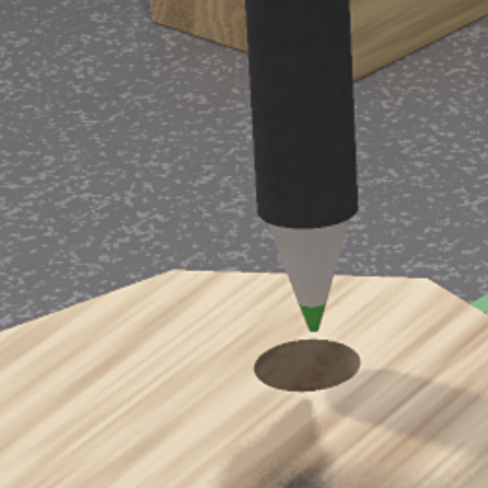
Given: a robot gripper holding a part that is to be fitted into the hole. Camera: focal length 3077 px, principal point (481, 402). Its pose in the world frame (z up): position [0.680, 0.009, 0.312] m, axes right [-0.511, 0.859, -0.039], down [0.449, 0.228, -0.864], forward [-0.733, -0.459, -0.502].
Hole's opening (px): (307, 365)
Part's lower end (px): (313, 330)
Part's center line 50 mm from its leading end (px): (298, 14)
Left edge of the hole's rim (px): (253, 369)
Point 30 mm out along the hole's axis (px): (293, 189)
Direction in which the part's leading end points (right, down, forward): [0.02, 0.90, 0.43]
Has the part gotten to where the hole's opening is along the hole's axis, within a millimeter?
No
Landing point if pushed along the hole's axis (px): (317, 375)
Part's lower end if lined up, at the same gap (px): (303, 320)
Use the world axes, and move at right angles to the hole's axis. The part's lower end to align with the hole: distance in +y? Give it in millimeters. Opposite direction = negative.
-3.2
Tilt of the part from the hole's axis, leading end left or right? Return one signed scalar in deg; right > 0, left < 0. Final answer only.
-1
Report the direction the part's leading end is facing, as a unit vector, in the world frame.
[0.08, 0.03, -1.00]
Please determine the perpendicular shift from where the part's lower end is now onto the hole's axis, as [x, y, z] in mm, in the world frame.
[-2.0, -3.2, 0.0]
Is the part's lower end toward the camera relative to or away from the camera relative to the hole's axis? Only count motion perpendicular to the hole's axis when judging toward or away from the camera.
Toward
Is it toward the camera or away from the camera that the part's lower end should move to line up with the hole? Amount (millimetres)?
Away, 3.5 mm
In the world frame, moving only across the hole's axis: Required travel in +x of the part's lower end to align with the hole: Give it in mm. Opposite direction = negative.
-2.0
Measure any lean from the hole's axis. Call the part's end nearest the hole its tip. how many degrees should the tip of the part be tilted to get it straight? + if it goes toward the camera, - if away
-4°
